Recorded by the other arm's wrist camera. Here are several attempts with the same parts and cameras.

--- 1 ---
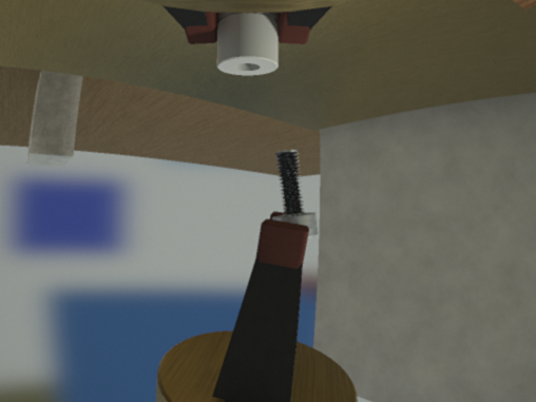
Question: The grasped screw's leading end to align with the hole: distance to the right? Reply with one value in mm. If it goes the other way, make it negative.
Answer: -13
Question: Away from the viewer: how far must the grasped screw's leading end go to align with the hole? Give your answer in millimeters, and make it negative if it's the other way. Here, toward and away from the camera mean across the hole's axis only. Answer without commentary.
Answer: 0
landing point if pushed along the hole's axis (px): [285, 67]

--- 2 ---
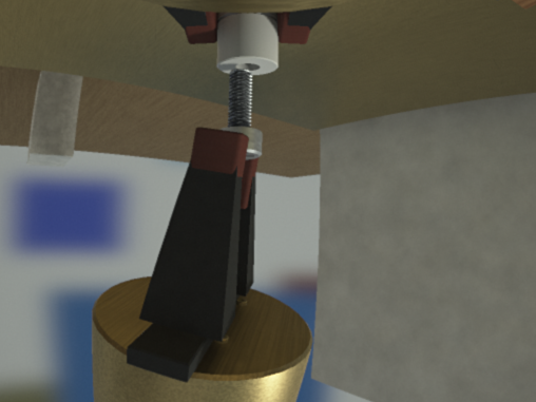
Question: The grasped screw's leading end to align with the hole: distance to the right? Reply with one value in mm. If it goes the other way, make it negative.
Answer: 2
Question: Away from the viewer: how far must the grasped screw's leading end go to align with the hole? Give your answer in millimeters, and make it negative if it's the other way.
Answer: 1
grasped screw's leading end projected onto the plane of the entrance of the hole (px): [240, 66]

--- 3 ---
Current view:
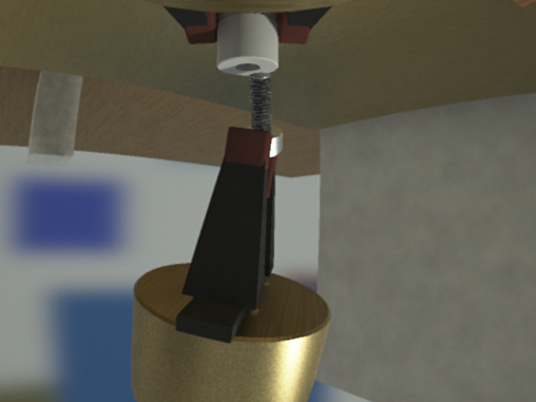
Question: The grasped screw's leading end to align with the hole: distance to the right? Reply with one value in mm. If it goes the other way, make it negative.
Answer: -4
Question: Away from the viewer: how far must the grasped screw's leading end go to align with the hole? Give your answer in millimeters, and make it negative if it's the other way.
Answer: 0
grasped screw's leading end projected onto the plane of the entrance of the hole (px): [259, 66]

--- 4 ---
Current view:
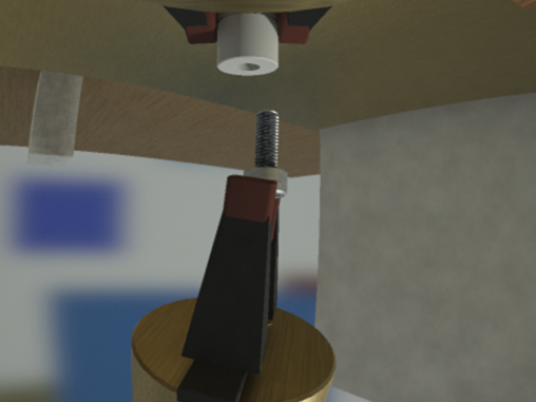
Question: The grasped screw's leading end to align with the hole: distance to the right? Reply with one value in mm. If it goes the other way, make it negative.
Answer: -7
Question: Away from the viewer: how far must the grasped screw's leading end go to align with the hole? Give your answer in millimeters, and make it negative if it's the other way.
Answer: -5
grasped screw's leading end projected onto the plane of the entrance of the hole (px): [267, 71]

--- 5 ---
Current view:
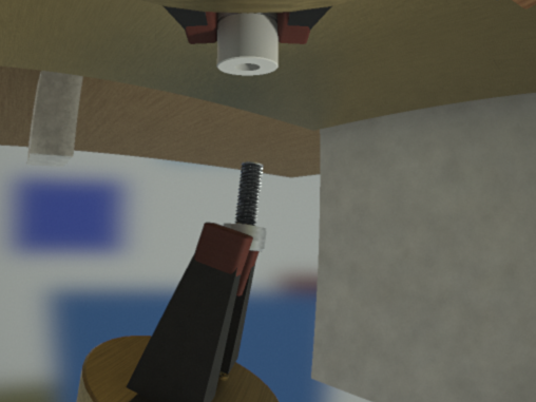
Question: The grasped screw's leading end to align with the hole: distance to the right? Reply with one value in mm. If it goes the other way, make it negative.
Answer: -2
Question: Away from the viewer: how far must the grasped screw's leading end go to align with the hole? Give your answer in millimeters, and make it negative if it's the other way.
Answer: -3
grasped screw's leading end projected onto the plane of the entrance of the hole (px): [252, 69]

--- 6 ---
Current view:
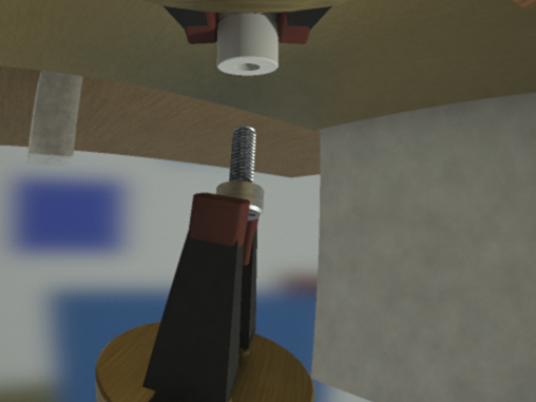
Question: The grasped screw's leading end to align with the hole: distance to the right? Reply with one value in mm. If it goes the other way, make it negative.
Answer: 1
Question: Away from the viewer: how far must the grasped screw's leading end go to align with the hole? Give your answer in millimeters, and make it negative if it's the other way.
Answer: 1
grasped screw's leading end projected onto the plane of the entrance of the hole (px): [244, 66]

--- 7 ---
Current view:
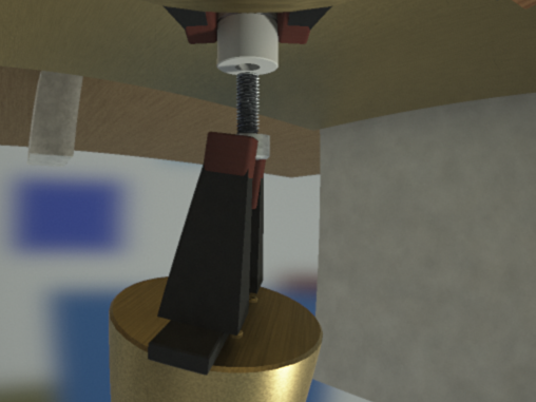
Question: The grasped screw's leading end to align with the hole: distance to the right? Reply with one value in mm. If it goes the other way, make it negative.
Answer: 0
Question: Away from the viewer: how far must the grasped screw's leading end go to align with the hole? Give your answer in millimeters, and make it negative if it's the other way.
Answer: 0
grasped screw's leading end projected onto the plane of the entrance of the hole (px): [247, 67]

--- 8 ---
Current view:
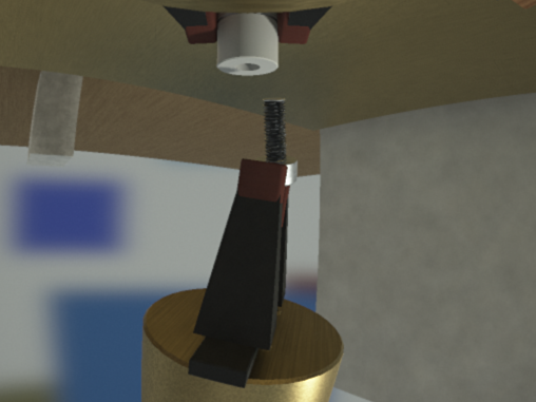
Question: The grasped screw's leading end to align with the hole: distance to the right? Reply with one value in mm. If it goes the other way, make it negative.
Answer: -9
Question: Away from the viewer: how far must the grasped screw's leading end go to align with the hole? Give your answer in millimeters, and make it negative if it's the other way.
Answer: 2
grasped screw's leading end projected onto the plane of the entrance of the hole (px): [273, 65]
